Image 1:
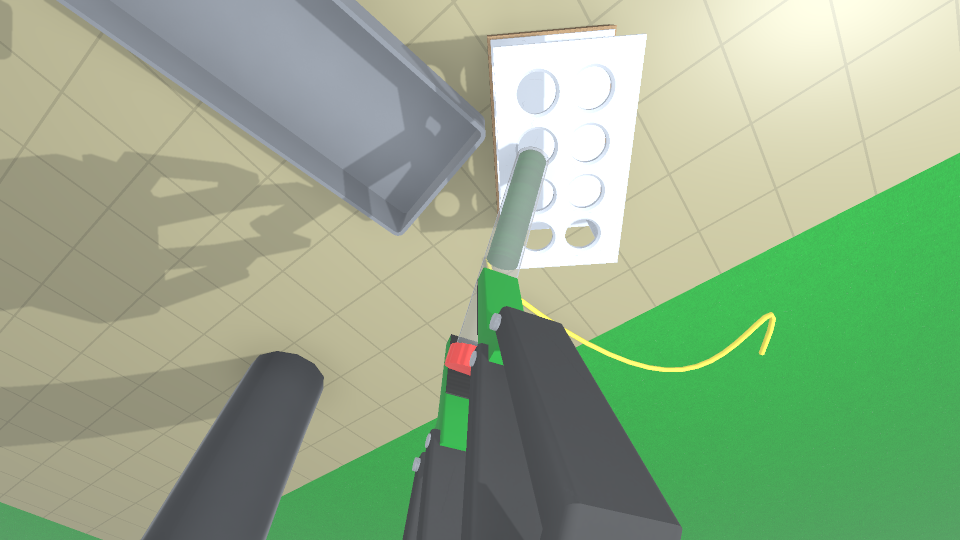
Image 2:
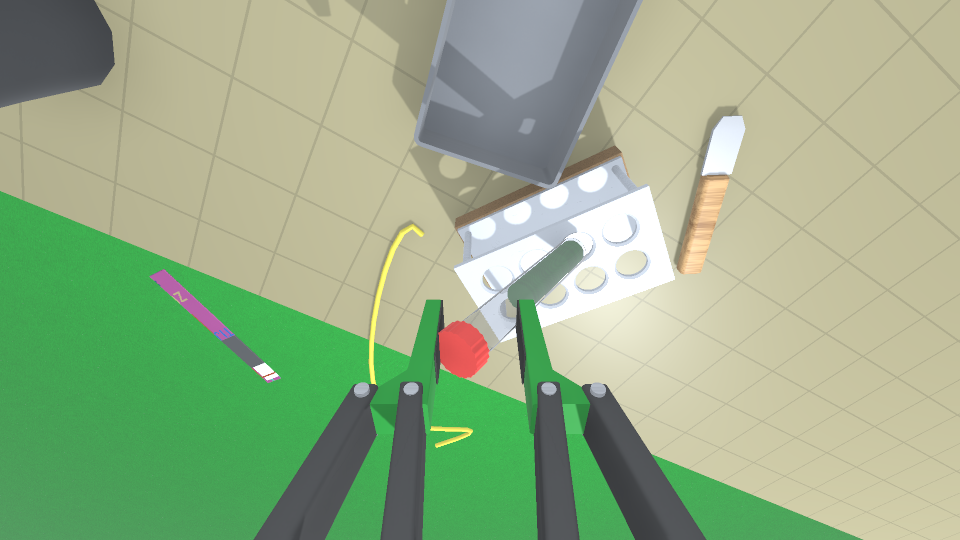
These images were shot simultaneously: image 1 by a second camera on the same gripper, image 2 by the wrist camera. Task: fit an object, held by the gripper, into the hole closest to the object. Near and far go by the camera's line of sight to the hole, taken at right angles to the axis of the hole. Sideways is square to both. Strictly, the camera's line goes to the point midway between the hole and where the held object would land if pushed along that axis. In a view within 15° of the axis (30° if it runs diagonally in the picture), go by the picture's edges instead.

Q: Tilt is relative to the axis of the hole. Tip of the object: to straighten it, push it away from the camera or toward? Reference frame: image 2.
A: Toward
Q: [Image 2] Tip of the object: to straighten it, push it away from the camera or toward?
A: Toward
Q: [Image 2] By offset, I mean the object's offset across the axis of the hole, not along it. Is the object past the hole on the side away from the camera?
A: No
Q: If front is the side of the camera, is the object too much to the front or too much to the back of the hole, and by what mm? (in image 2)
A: Too much to the front, 2 mm.
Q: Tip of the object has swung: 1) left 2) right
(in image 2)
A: 2
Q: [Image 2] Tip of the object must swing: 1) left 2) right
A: 1
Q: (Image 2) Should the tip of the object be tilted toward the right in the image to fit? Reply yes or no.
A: no
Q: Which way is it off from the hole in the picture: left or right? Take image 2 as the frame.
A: Left
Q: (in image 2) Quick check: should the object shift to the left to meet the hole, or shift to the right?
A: It should shift to the right.
